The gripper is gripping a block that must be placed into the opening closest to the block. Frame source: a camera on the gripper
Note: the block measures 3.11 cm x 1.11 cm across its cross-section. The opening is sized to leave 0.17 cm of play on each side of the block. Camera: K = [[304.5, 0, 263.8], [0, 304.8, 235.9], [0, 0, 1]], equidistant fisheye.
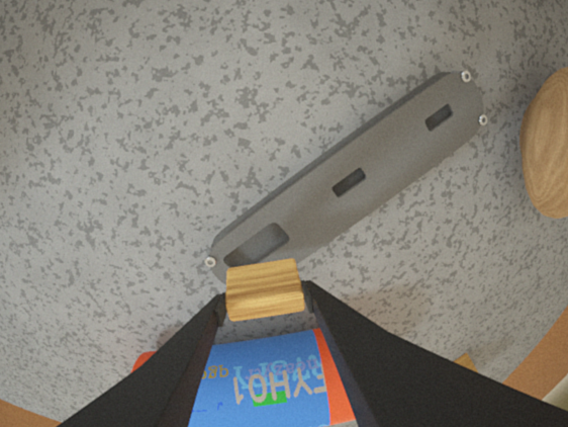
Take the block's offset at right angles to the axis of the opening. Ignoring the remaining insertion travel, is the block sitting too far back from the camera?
Yes.
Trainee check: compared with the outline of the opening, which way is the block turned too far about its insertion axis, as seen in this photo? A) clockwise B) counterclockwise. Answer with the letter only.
A
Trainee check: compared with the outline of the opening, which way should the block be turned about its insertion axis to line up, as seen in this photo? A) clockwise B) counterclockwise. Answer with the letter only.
B
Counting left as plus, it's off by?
-2.1 mm
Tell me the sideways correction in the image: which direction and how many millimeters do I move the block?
Left, 2.1 mm
